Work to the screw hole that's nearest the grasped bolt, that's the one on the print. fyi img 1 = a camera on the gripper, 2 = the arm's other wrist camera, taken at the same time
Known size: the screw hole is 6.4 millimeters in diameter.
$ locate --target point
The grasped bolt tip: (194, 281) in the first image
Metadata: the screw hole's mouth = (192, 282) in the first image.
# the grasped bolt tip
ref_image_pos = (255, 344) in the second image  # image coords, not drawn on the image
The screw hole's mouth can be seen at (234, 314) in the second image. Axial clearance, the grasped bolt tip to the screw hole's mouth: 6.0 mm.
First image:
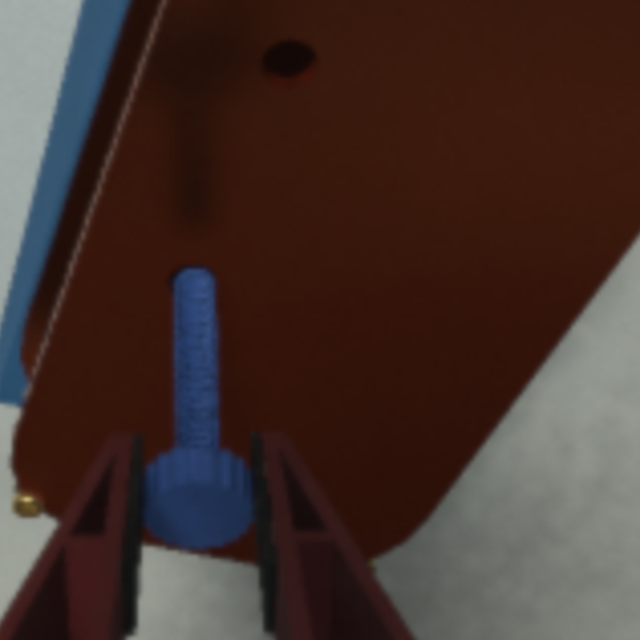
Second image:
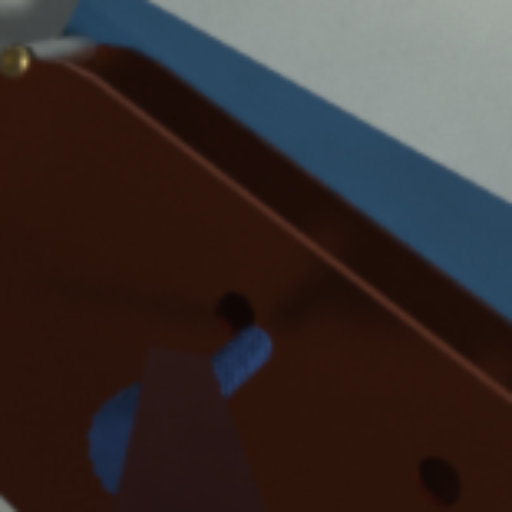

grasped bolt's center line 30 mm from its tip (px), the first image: (197, 471)

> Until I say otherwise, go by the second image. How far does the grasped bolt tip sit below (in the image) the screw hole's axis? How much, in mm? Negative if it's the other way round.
1
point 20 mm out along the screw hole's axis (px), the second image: (175, 361)
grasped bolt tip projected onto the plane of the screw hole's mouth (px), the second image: (271, 330)
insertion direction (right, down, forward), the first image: [0.00, -0.78, 0.63]
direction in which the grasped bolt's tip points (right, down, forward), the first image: [0.00, -0.78, 0.63]
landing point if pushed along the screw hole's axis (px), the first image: (194, 248)
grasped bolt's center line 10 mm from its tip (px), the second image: (226, 369)
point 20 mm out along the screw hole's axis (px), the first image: (194, 398)
